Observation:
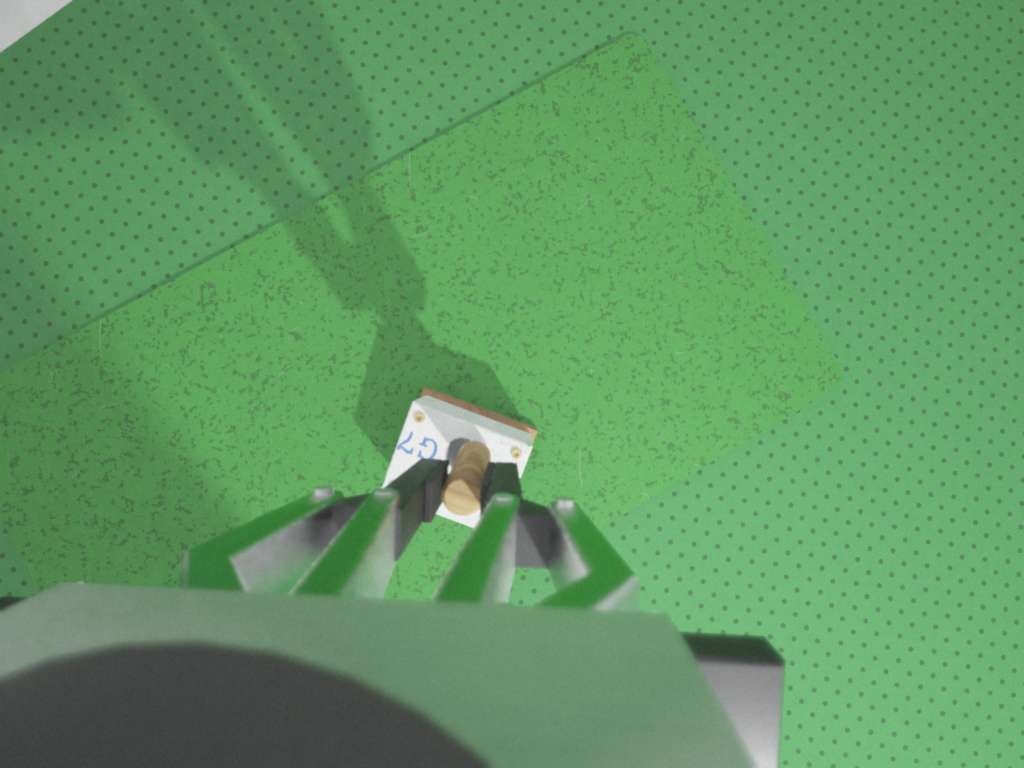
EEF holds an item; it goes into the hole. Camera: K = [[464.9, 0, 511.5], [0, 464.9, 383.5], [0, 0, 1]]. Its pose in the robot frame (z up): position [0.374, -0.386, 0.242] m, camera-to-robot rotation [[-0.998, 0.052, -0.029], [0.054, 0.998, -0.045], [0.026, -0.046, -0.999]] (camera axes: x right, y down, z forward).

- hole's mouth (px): [461, 454]
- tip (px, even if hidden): [474, 456]
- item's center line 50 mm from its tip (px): [462, 495]
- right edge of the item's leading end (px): [488, 456]
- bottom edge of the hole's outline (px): [461, 470]
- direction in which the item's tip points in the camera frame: [0.00, -0.11, 0.99]
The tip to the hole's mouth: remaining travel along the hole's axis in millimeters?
Unclear when looking along the axis: probably 0 to 11 mm. A look from the side would settle it.
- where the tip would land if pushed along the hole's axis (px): [475, 454]
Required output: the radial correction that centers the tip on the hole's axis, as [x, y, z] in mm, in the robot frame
[6.3, -0.5, -0.2]
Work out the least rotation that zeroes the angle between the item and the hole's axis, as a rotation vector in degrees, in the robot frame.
[3, 1, 0]
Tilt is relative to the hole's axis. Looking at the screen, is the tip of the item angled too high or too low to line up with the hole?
Too high
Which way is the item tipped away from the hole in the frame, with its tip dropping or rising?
rising
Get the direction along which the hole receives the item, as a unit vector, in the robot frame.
[-0.05, -0.11, -0.99]
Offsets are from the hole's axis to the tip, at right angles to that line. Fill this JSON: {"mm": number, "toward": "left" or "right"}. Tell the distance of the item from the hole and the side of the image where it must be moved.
{"mm": 6.4, "toward": "left"}
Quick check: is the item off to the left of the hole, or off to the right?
It's off to the right.
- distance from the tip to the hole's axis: 6.4 mm
